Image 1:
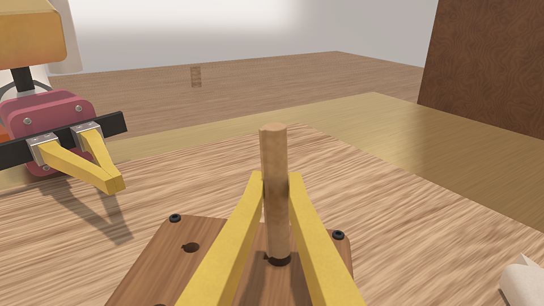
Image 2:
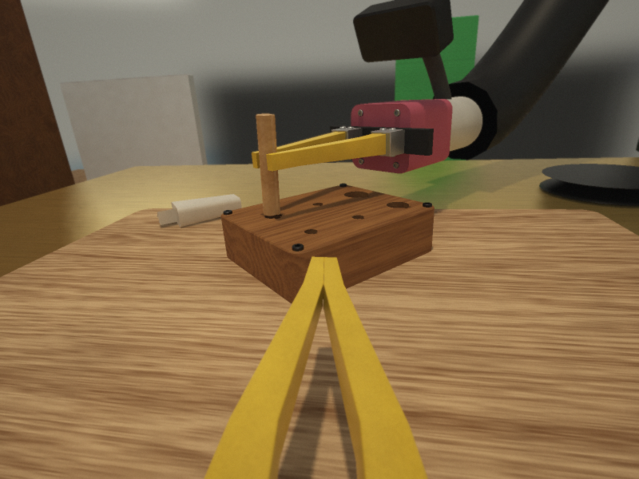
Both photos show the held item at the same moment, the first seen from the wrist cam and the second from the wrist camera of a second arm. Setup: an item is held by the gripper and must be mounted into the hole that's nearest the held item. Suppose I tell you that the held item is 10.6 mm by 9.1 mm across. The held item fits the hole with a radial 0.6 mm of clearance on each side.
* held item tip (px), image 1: (280, 251)
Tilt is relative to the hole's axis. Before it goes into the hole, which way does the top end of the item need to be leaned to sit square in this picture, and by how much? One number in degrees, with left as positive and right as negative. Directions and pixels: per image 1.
-4°
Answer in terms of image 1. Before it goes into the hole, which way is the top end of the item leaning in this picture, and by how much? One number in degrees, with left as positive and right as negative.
4°
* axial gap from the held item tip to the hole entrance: 2 mm
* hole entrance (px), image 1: (279, 257)
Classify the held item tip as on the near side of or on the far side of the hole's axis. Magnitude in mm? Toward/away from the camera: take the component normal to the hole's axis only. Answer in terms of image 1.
far side, 2 mm
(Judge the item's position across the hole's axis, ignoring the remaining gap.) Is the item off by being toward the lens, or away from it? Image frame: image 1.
Away from the lens, 2 mm.
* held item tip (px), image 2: (270, 213)
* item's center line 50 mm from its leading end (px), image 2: (265, 131)
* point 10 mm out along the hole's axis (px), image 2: (271, 200)
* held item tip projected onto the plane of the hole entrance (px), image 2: (271, 216)
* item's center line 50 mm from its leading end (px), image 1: (275, 148)
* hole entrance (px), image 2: (273, 215)
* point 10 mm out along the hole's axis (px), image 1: (279, 239)
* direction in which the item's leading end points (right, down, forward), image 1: [0.04, 0.91, 0.42]
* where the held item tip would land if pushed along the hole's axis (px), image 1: (279, 255)
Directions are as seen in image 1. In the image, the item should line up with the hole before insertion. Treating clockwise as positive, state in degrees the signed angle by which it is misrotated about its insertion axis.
-34°
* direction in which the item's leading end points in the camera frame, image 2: [0.01, 0.91, 0.42]
